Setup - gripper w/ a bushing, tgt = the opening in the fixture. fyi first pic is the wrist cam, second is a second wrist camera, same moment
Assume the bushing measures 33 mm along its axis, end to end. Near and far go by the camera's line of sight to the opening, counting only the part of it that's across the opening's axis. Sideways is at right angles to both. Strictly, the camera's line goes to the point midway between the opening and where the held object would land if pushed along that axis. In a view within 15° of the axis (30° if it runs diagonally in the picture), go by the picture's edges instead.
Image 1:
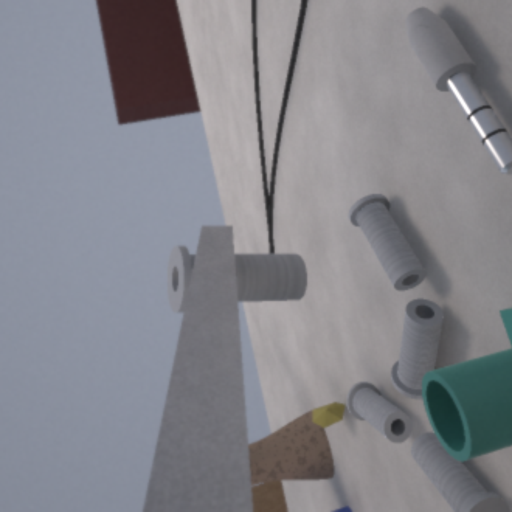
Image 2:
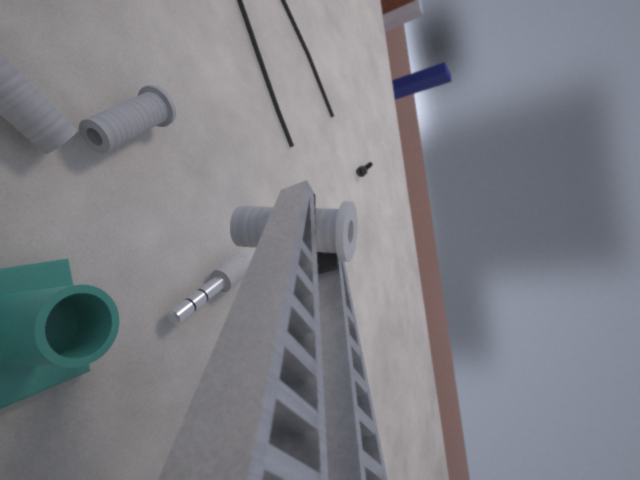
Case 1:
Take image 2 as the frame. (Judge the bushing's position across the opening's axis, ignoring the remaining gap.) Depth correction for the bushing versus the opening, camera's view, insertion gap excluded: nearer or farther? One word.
nearer
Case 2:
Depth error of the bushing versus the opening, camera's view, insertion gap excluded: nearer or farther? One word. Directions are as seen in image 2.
farther
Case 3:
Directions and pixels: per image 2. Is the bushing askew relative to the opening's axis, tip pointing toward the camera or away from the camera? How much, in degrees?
Toward, 11 degrees
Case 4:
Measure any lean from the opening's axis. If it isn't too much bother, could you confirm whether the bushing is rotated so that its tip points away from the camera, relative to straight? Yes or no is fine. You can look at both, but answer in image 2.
No
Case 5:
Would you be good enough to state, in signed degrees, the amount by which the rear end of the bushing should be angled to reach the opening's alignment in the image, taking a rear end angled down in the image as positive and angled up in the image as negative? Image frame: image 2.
-11°
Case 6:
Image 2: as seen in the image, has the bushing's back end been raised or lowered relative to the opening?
it's been lowered.
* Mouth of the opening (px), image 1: (444, 415)
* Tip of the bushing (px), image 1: (296, 276)
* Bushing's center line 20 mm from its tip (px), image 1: (224, 278)
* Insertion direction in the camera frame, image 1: [0.96, -0.17, 0.21]
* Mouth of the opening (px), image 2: (80, 325)
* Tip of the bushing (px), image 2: (240, 226)
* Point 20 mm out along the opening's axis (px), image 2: (135, 323)
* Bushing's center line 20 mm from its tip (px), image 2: (305, 229)
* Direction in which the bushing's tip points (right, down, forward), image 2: [-0.95, -0.05, 0.31]
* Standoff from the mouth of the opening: 20 mm
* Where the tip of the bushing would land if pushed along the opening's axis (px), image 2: (191, 235)
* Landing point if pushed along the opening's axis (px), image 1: (367, 260)
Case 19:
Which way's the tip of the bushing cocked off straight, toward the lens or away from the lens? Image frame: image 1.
Away
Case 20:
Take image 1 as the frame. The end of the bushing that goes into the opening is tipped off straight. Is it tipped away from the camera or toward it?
away
